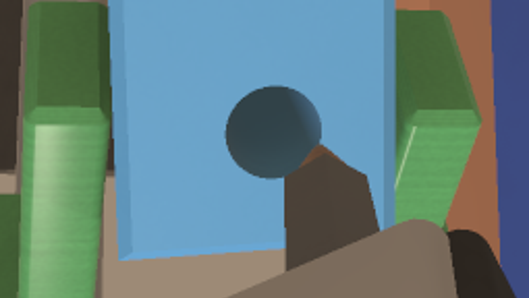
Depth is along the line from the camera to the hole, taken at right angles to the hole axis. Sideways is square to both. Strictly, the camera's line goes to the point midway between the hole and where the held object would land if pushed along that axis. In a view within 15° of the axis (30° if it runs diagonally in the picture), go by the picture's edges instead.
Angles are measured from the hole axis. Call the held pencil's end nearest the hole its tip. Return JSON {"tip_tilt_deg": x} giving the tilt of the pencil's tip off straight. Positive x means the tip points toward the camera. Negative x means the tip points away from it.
{"tip_tilt_deg": -6.5}

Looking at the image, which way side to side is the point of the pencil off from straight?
Right

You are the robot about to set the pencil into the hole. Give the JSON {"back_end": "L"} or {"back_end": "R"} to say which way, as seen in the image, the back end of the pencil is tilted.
{"back_end": "L"}

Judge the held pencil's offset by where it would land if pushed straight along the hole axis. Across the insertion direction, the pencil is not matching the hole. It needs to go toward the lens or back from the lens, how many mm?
Back from the lens, 1.5 mm.

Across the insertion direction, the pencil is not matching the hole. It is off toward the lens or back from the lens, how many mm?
Toward the lens, 1.5 mm.

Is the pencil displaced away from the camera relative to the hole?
No

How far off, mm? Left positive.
-4.2 mm
